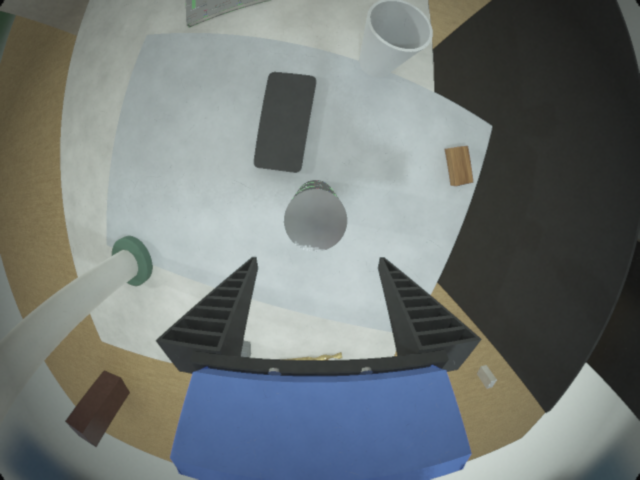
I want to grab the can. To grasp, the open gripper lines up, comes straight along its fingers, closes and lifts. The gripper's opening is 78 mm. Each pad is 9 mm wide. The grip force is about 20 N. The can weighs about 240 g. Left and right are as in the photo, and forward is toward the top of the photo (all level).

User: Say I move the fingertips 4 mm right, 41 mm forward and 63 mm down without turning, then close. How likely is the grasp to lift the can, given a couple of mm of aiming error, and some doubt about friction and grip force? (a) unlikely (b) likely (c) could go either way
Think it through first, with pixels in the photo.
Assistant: Open fingertips: (275, 188) and (367, 189)
Their height above the table: 125 mm
Way in: clear.
The fingers overlap it by 10 mm from their tips.
They meet a corner or a slope.
That's too steep for friction to hold.
Answer: a

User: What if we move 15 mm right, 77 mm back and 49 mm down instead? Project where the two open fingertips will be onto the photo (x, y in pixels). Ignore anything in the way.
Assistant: (292, 317) and (374, 315)

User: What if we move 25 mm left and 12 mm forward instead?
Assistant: (219, 245) and (340, 246)
